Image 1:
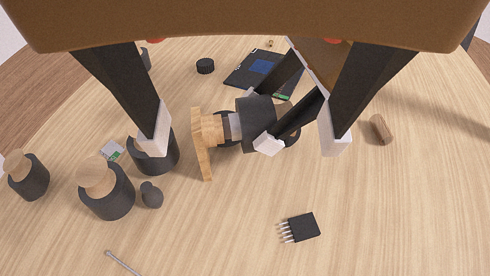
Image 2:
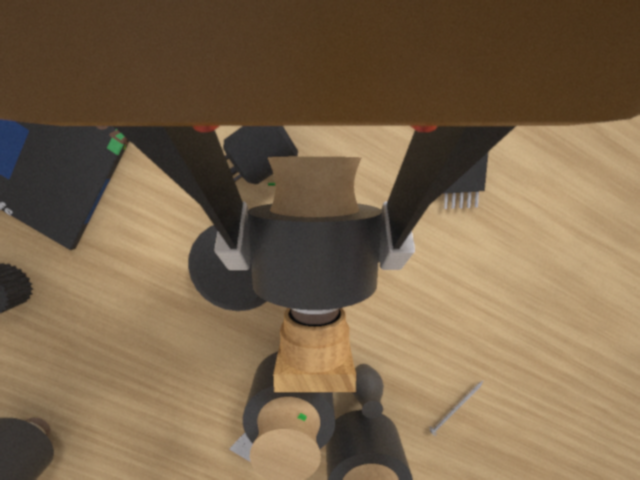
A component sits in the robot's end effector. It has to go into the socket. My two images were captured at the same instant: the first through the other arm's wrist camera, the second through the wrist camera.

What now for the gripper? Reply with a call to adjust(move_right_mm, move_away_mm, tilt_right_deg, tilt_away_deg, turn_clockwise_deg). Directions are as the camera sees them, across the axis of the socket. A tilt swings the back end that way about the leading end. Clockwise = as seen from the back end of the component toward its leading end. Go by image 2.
adjust(-0.1, -0.1, 0, 1, 0)
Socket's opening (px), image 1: (222, 128)
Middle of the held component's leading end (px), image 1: (223, 128)
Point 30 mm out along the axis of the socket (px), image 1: (251, 124)
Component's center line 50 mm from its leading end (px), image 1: (271, 121)
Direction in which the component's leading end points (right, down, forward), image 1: [-0.98, 0.15, -0.09]
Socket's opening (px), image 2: (314, 312)
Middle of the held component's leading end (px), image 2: (315, 311)
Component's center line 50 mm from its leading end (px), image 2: (314, 209)
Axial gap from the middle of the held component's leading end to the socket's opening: 0 mm
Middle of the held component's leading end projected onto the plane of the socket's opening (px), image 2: (315, 312)
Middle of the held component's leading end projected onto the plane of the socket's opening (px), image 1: (222, 128)
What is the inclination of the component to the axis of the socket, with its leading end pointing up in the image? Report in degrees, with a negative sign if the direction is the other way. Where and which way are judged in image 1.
-1
